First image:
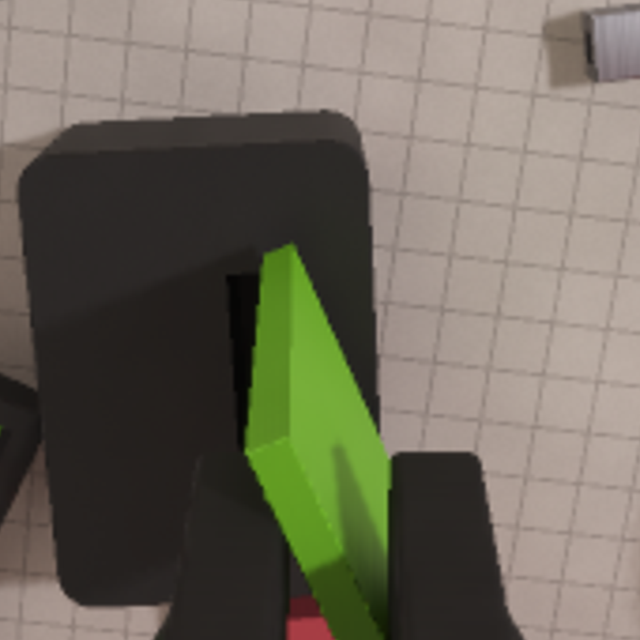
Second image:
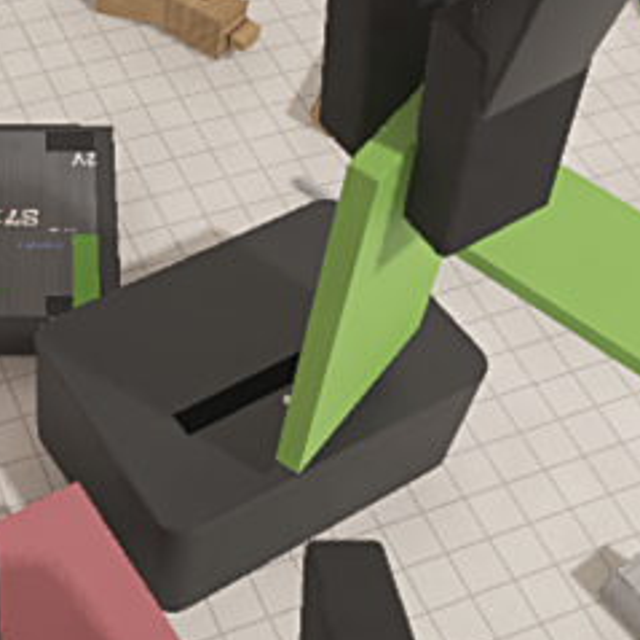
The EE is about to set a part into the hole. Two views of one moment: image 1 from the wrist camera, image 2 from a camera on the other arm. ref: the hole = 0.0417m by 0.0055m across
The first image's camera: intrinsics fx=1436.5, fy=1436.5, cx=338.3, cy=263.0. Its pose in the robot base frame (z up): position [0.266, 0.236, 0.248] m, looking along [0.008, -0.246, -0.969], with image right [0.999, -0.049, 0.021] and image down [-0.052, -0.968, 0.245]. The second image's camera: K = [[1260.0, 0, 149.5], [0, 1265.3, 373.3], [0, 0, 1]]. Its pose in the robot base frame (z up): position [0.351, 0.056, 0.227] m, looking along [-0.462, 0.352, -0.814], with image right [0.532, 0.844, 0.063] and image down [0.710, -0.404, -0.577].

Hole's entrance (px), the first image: (252, 400)
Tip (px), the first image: (331, 368)
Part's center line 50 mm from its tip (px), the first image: (340, 511)
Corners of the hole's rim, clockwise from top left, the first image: (226, 274), (261, 272), (277, 521), (243, 523)
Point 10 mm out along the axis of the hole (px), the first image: (249, 423)
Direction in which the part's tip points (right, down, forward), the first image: [-0.03, -0.27, 0.96]
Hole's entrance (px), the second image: (271, 379)
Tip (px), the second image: (349, 390)
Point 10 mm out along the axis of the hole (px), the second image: (279, 348)
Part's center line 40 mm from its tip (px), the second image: (393, 249)
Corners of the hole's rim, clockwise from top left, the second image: (171, 414), (349, 326), (366, 346), (188, 436)
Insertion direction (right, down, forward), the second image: [-0.06, 0.58, 0.81]
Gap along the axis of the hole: 7.3 mm
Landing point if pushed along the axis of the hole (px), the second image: (342, 413)
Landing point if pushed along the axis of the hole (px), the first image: (331, 353)
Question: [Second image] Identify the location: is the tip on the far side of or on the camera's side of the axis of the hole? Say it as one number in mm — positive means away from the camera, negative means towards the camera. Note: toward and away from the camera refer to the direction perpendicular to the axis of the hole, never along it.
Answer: -2.9
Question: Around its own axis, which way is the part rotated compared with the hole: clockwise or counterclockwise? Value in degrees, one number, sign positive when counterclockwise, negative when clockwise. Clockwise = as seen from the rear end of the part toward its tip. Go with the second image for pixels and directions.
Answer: +20
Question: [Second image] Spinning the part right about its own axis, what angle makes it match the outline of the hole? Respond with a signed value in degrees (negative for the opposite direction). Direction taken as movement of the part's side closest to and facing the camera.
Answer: -20
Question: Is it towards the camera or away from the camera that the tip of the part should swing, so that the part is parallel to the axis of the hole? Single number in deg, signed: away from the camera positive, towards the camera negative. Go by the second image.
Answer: -1
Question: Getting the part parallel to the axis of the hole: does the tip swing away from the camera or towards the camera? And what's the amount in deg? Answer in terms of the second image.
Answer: Towards, 1°
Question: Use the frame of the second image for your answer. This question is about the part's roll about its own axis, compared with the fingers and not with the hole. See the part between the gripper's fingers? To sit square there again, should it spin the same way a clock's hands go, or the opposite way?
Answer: It should spin the same way as a clock's hands, by 23°.
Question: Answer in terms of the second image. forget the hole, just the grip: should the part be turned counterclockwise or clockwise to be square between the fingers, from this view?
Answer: clockwise
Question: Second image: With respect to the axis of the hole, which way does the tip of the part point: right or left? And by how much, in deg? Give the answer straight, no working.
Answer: Right, 1°
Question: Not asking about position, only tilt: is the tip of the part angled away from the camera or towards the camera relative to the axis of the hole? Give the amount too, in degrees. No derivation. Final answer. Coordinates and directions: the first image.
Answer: Towards, 2°
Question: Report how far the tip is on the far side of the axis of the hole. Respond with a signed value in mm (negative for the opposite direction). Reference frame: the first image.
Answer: -8.3
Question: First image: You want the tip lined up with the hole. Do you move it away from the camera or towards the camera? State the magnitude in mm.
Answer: Away, 8.3 mm
